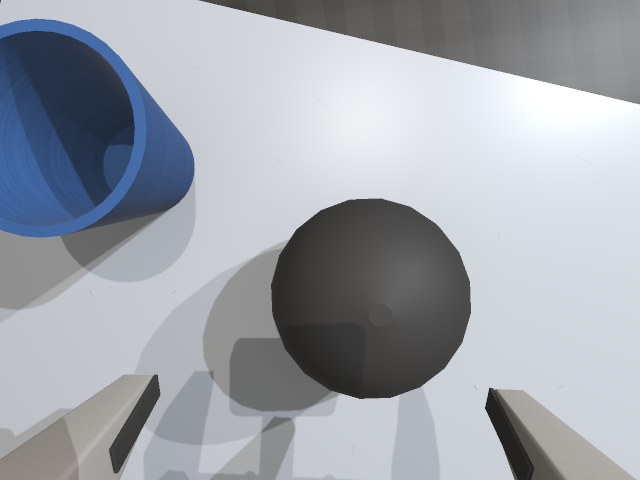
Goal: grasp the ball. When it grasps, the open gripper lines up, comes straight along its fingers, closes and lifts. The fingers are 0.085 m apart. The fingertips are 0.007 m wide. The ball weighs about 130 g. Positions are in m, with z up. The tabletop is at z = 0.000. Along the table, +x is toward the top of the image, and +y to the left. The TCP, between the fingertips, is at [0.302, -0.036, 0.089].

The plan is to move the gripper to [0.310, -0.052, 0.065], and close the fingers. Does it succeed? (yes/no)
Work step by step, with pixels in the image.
Open fingertips: [238, 333] and [507, 343]
Their height above the table: 0.065 m
Way in: clear.
The fingers overlap it by 0.007 m from their tips.
They meet a corner or a slope.
That's too steep for friction to hold.
Answer: no

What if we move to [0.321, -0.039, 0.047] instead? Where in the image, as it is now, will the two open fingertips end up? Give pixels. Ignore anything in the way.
[213, 289] and [448, 297]

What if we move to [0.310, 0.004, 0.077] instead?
[41, 343] and [331, 354]

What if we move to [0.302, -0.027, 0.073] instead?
[152, 363] and [435, 374]

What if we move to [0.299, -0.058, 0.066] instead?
[257, 367] and [527, 378]

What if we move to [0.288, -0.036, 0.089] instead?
[160, 438] and [486, 452]

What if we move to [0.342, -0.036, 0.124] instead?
[76, 234] and [567, 251]

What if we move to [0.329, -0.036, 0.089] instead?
[158, 284] and [487, 296]
